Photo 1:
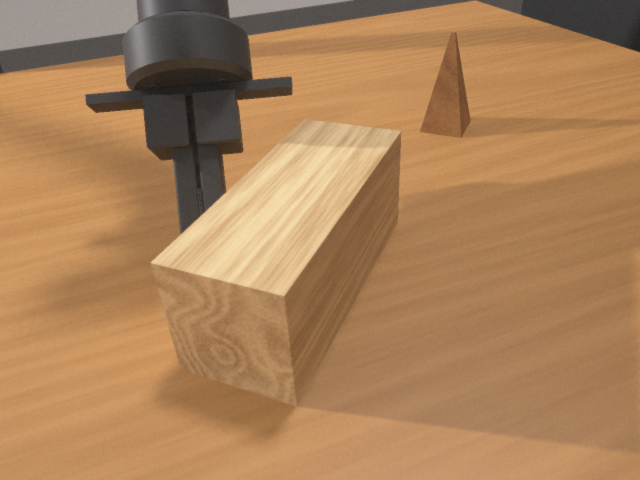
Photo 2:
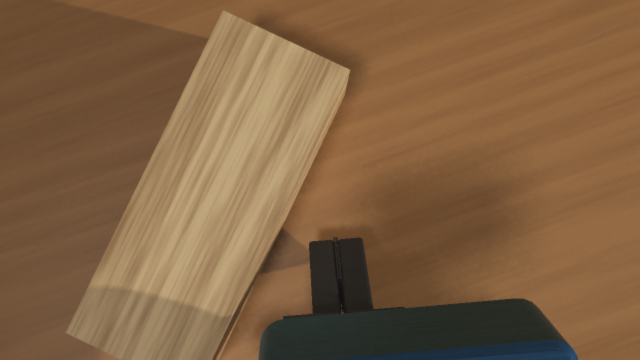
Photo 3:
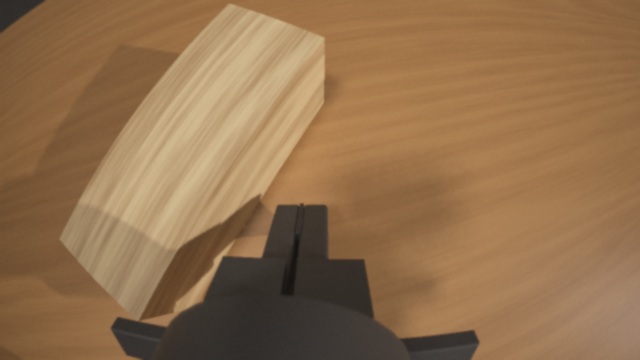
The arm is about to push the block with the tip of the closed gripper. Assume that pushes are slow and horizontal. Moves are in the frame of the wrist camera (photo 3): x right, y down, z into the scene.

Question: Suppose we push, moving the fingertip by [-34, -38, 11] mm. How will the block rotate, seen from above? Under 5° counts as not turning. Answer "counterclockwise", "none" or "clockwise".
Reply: counterclockwise

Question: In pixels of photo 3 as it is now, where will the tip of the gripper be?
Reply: [238, 144]

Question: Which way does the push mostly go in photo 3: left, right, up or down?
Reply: up

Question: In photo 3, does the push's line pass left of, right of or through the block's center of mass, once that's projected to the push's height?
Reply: Right of it
